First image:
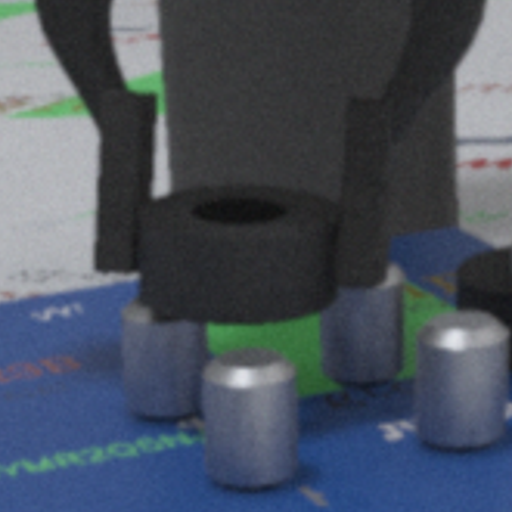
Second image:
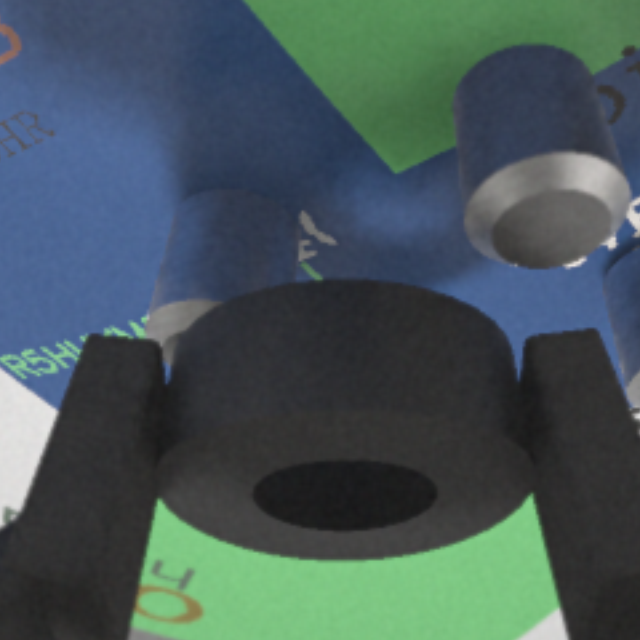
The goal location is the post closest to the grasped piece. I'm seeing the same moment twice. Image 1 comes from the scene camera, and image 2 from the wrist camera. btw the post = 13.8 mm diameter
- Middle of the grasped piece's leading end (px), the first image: (237, 295)
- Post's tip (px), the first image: (163, 298)
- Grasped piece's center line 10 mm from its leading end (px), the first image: (239, 232)
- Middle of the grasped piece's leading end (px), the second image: (343, 377)
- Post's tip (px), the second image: (213, 358)
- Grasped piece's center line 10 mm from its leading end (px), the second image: (344, 466)
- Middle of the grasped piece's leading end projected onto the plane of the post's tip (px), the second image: (343, 370)
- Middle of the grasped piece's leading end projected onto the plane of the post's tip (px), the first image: (237, 300)

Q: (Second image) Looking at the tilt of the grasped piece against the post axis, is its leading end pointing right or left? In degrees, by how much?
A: Left, 3 degrees

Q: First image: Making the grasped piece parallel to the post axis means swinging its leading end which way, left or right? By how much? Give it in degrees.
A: Right, 3 degrees

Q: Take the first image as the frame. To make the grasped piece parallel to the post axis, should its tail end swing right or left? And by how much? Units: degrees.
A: Left, 3 degrees
